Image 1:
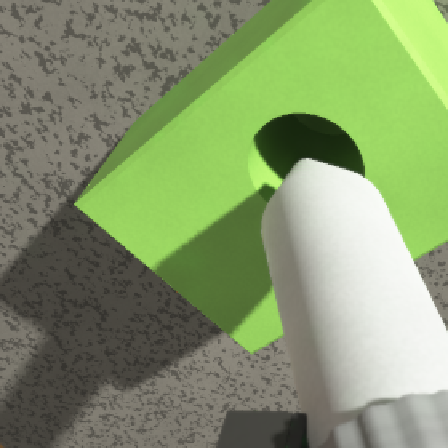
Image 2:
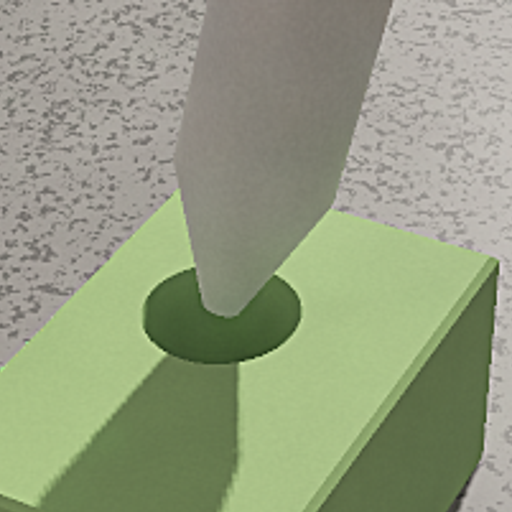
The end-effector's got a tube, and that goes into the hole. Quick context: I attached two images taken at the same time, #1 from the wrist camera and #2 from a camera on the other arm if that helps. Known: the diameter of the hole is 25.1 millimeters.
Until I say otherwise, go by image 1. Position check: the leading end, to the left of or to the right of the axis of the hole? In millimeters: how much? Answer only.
0.1 mm right
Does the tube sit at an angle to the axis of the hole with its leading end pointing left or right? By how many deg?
17° left
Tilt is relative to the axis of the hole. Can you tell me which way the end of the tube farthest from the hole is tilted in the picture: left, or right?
Right
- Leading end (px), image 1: (306, 172)
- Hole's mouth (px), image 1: (306, 170)
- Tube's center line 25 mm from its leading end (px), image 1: (328, 236)
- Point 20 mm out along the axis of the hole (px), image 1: (291, 221)
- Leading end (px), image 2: (221, 305)
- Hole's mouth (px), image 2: (221, 312)
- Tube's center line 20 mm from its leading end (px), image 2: (251, 188)
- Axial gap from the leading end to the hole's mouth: 1.1 mm
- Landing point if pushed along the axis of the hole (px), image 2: (222, 311)
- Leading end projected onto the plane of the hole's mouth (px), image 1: (307, 169)
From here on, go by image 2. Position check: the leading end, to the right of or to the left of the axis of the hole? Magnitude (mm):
0.1 mm right
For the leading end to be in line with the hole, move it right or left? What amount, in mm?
0.1 mm left
